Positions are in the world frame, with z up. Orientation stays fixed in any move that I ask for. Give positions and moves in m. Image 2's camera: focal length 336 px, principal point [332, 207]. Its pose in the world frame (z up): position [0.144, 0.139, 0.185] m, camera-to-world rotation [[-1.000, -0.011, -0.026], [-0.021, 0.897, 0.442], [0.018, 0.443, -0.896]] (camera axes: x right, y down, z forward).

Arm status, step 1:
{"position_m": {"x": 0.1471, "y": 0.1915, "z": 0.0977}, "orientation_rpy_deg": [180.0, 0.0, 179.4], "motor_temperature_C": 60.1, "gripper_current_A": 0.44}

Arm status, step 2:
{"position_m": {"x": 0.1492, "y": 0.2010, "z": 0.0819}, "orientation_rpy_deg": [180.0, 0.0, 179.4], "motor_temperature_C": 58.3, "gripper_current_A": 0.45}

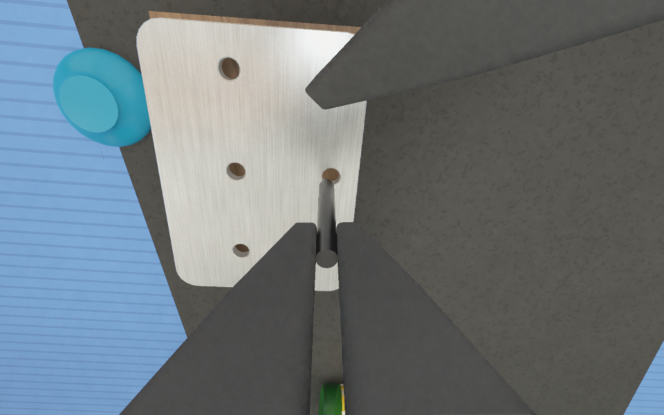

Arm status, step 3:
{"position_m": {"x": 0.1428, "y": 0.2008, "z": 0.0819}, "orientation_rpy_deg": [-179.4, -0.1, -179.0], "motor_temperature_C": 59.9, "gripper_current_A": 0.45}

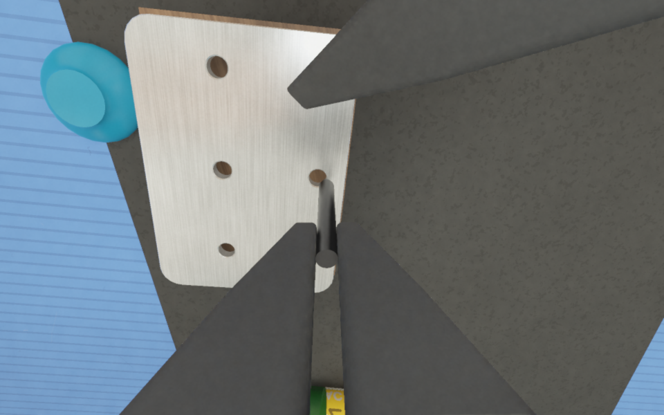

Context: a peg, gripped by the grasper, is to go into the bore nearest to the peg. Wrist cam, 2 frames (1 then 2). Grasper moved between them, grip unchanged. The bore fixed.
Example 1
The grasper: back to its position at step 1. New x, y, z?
{"x": 0.1471, "y": 0.1915, "z": 0.0977}

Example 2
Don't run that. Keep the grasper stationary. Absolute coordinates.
{"x": 0.1428, "y": 0.2008, "z": 0.0819}
